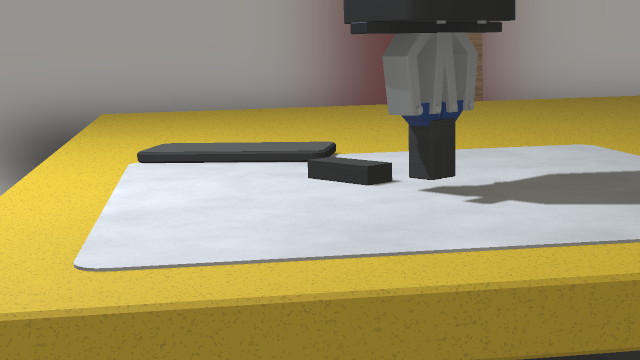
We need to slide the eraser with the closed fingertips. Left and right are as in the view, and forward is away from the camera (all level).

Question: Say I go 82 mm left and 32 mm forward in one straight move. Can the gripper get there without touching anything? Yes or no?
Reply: No
